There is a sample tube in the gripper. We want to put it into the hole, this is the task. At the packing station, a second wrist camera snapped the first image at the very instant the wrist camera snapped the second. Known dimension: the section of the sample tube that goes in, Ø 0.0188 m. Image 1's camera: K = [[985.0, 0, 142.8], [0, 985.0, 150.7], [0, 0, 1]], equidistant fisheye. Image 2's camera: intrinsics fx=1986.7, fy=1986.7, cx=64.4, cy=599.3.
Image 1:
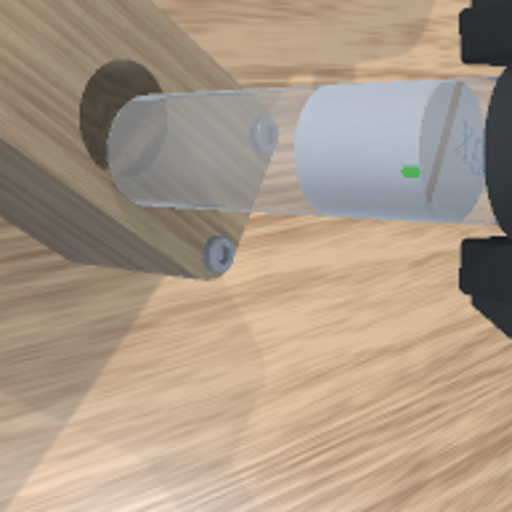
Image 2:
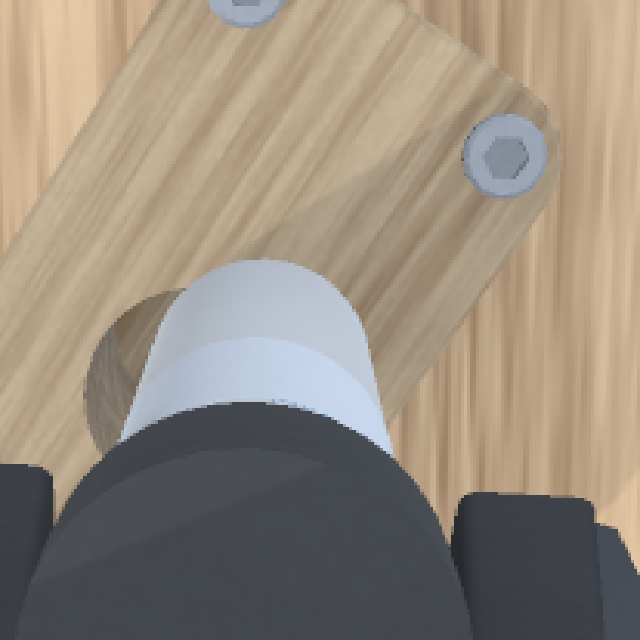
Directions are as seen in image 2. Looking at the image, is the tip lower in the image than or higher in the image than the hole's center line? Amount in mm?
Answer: higher, 3.4 mm
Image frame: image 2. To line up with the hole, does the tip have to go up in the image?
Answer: no
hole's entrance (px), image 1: (125, 118)
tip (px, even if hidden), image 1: (145, 150)
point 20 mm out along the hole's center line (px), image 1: (211, 115)
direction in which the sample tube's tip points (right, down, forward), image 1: [-0.68, 0.00, 0.73]
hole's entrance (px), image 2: (195, 399)
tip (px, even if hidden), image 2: (260, 365)
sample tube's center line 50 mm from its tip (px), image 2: (251, 515)
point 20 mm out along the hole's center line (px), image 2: (184, 453)
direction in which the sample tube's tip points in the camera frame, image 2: [0.10, -0.30, 0.95]
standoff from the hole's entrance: 1.1 mm
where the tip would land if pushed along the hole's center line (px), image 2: (260, 363)
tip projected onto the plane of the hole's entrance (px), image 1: (140, 150)
